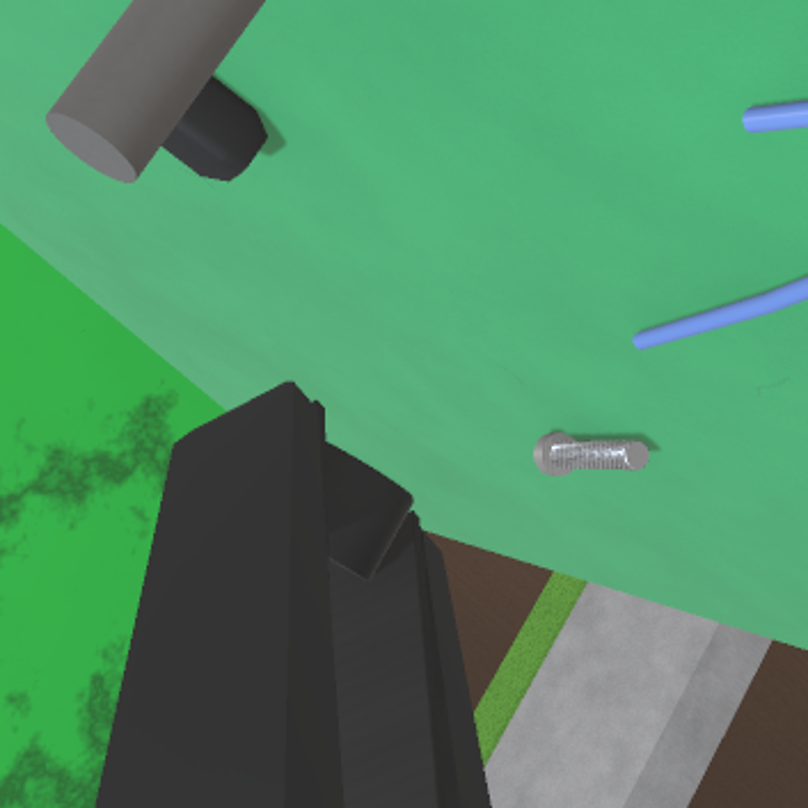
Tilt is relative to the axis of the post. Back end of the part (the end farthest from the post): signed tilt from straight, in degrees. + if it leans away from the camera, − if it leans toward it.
7°
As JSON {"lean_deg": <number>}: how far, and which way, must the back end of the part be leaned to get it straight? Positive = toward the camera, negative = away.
{"lean_deg": 7}
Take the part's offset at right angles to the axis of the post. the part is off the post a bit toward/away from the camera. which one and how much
away, 27 mm
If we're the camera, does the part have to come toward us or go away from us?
toward us
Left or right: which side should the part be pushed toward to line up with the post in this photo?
left
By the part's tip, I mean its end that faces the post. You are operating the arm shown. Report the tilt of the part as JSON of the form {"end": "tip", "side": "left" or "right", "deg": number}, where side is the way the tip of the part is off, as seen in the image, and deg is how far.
{"end": "tip", "side": "left", "deg": 3}
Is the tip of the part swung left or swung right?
It's swung left.
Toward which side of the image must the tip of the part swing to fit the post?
Right
